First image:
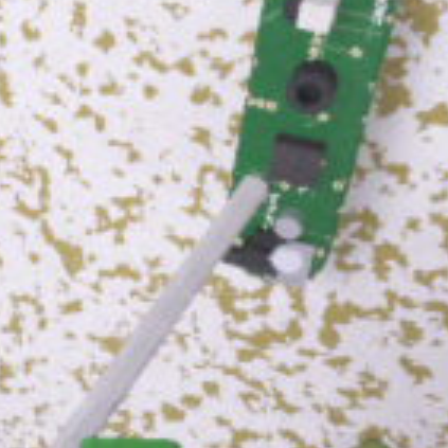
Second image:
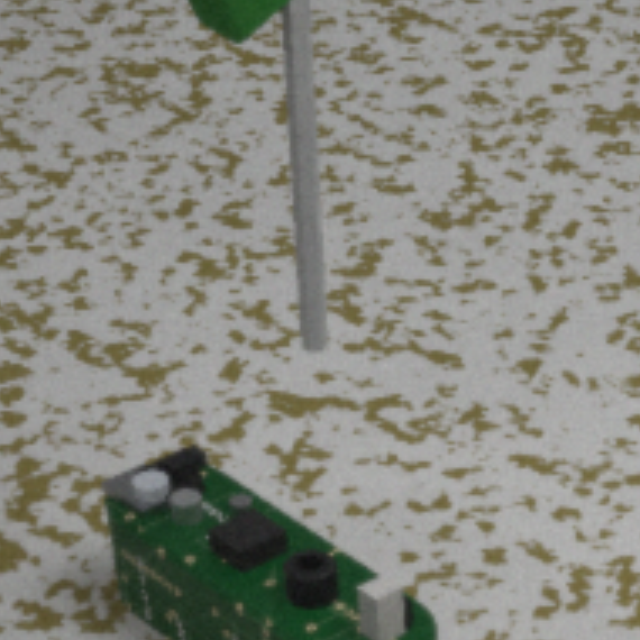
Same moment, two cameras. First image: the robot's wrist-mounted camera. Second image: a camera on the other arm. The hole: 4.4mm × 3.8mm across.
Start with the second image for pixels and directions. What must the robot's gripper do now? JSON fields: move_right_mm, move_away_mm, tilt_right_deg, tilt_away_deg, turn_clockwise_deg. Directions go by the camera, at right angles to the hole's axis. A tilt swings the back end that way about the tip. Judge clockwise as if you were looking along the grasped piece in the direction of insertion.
{"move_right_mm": -3.2, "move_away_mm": 3.0, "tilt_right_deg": -2, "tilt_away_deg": -16, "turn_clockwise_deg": 0}
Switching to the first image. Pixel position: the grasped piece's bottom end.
(256, 184)
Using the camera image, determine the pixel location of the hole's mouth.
(308, 95)
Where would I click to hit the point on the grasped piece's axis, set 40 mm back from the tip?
(87, 422)
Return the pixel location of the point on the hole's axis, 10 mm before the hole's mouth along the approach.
(295, 124)
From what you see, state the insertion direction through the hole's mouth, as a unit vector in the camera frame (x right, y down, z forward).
[0.43, -0.54, 0.72]
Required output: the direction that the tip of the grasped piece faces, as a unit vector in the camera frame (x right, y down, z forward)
[0.58, -0.63, 0.51]
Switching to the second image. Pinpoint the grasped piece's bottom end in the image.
(315, 349)
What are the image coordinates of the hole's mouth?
(309, 563)
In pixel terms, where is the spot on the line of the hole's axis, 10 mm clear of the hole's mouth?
(304, 501)
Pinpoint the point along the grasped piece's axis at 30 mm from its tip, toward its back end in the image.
(301, 101)
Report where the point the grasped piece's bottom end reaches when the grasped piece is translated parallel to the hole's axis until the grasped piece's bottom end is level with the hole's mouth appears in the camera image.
(334, 573)
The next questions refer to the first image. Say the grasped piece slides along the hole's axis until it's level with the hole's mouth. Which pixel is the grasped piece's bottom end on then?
(308, 69)
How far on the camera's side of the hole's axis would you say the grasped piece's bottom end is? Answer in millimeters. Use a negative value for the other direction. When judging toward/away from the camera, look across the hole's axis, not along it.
4.1
